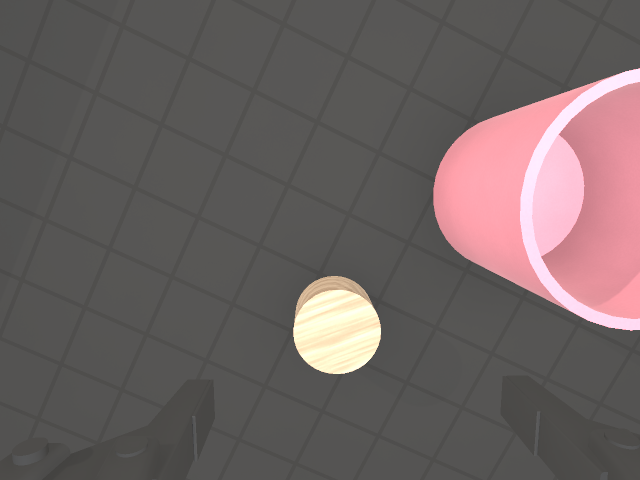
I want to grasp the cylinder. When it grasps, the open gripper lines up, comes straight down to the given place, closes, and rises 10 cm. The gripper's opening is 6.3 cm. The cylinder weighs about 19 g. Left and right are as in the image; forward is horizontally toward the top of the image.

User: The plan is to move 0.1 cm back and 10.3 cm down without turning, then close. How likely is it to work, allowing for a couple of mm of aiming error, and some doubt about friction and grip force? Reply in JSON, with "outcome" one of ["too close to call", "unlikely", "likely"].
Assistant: {"outcome": "unlikely"}

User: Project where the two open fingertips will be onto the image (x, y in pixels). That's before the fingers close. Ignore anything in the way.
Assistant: [264, 285] and [401, 284]

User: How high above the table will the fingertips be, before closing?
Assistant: 1.6 cm
